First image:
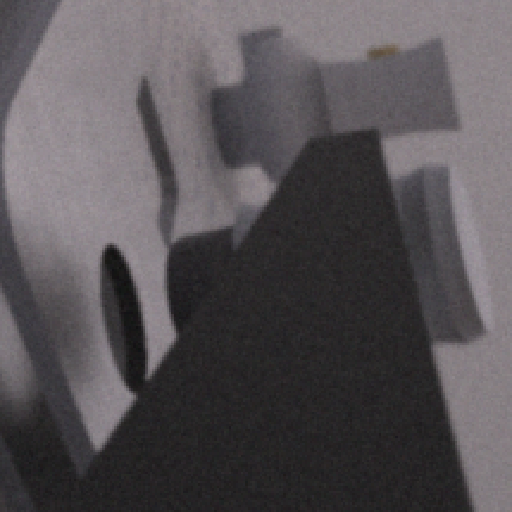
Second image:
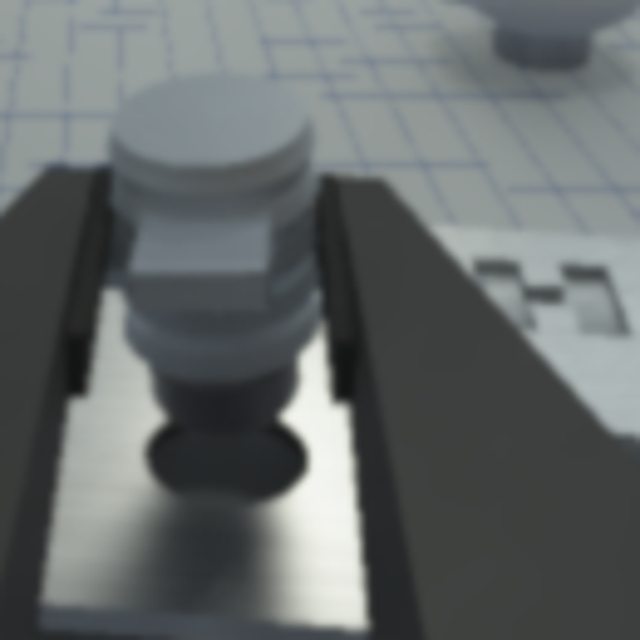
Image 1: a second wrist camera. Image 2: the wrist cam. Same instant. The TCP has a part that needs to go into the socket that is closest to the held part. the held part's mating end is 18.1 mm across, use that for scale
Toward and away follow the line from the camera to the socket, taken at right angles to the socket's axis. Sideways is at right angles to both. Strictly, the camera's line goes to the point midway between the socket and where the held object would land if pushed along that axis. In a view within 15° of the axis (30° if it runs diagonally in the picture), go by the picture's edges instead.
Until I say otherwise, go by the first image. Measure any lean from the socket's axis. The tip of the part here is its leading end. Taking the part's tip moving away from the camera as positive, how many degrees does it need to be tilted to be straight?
-8°
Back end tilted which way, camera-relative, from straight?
Toward the camera.
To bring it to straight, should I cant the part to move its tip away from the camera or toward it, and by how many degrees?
Tip toward the camera, 8°
